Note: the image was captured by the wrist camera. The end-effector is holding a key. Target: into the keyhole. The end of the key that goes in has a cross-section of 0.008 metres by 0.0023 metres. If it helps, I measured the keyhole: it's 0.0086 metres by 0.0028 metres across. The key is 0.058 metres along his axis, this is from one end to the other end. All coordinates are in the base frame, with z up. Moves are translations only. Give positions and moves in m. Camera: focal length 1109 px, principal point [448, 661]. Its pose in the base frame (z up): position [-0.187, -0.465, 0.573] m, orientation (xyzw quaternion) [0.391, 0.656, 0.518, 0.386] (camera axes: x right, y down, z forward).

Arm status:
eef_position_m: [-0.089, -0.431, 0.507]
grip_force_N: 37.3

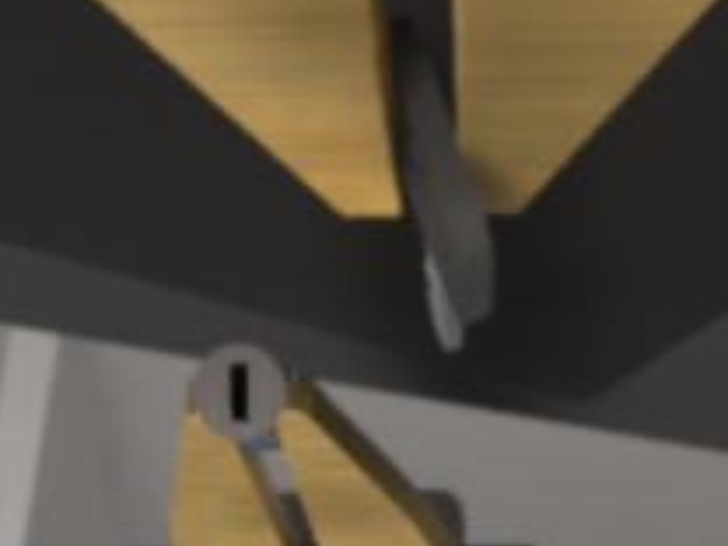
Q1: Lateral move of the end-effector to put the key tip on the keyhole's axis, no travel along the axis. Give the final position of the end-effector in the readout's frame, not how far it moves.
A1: [-0.075, -0.458, 0.517]
